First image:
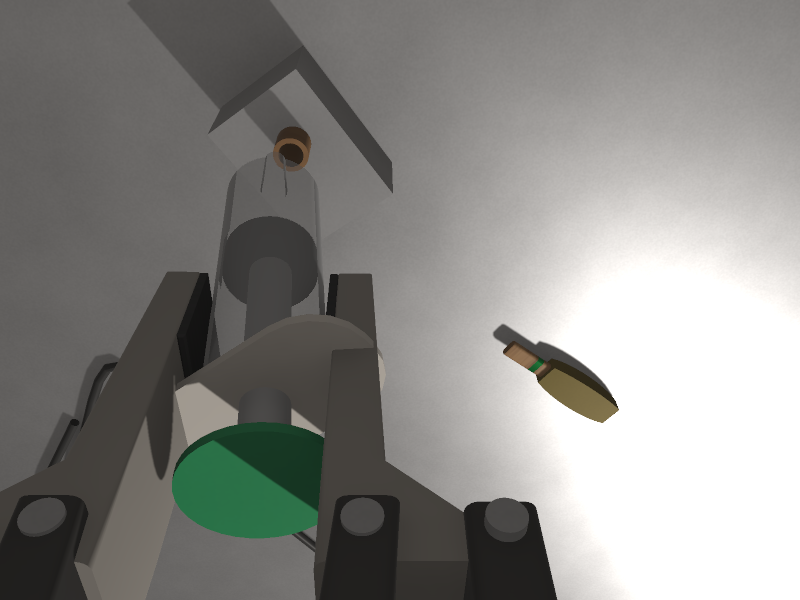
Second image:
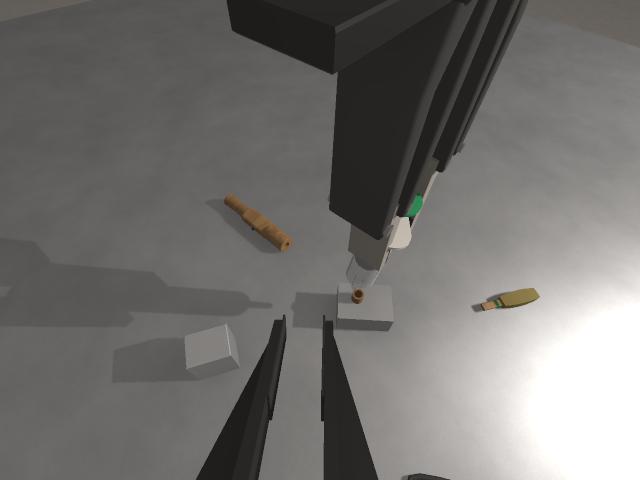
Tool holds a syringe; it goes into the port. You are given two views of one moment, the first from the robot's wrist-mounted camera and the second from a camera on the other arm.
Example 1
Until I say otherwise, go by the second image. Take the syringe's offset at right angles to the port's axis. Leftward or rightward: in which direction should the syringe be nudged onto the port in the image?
Rightward

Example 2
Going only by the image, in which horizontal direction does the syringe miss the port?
Leftward

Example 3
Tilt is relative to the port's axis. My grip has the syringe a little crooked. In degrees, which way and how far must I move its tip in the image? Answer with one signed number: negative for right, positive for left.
-6°

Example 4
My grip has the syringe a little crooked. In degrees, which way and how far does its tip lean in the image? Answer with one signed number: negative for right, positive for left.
6°

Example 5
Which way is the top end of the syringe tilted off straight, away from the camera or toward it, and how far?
Away from the camera, 3 degrees

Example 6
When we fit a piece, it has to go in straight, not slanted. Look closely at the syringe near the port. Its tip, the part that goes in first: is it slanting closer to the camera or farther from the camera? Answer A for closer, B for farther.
A
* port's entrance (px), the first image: (290, 155)
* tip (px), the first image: (275, 160)
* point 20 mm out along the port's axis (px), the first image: (281, 191)
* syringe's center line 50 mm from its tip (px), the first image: (269, 297)
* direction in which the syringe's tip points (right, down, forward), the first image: [-0.11, -0.63, 0.77]
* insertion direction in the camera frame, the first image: [-0.02, -0.57, 0.82]
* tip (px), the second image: (354, 287)
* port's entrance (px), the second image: (358, 293)
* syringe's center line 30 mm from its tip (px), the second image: (365, 264)
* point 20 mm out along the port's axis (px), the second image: (361, 280)
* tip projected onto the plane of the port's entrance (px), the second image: (353, 293)
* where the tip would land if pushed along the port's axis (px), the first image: (280, 143)

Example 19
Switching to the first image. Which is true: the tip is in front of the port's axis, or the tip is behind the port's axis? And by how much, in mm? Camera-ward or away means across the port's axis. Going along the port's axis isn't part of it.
in front, 2.1 mm

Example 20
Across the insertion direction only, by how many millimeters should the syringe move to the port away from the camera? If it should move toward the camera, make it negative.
+2.1 mm

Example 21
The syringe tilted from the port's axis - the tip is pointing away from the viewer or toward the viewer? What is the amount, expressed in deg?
toward, 3°

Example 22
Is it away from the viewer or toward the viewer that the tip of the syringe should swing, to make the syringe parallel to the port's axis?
away

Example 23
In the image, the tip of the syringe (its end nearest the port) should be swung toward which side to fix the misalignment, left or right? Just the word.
right
